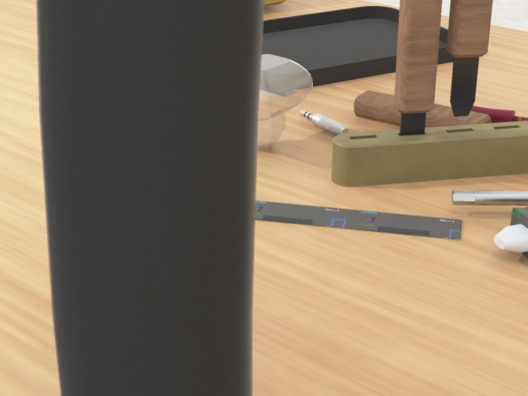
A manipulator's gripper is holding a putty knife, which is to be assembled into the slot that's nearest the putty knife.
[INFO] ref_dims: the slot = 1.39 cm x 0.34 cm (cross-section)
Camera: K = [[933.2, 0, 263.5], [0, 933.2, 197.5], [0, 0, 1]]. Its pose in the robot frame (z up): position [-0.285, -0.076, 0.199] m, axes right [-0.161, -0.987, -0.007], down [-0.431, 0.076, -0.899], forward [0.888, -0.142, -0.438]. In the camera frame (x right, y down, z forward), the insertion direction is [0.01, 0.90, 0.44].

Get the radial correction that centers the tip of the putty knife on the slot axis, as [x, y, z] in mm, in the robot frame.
[-0.1, 0.0, 0.0]

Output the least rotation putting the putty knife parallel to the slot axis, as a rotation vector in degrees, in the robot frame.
[0, 0, 0]

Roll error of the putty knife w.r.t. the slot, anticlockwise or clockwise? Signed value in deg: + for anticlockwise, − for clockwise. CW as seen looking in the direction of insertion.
0

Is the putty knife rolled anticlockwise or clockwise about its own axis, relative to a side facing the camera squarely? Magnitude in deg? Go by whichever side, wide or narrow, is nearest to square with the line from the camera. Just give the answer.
22 degrees anticlockwise

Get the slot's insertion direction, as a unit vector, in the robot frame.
[0.00, 0.00, -1.00]

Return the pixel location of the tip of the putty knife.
(461, 116)

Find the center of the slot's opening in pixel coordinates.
(459, 130)

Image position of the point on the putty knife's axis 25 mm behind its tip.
(465, 68)

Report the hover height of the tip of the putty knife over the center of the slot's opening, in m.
0.008

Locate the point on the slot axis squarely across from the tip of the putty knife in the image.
(461, 116)

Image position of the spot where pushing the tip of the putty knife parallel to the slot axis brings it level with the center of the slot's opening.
(459, 130)
